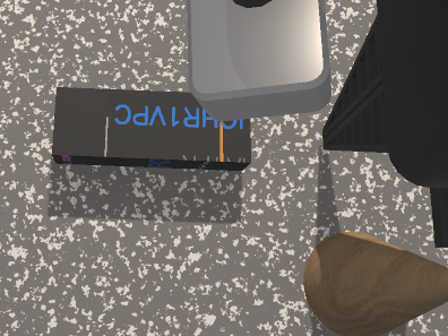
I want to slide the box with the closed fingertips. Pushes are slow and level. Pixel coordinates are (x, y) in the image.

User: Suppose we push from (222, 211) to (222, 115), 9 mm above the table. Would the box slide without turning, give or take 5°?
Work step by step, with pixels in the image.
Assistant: In the image, it goes mostly up.
The center of mass is at (151, 129).
The push's line passes right of the center of mass.
Pushing up, right of the center of mass, turns it counterclockwise.
Answer: No
